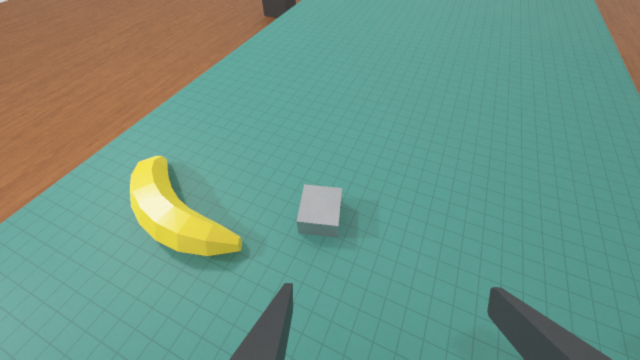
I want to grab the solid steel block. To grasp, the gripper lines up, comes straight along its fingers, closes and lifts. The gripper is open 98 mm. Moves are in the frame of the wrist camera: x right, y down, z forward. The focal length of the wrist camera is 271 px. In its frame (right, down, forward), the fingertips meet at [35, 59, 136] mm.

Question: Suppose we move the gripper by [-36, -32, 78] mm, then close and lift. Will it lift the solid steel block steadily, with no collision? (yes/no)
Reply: yes
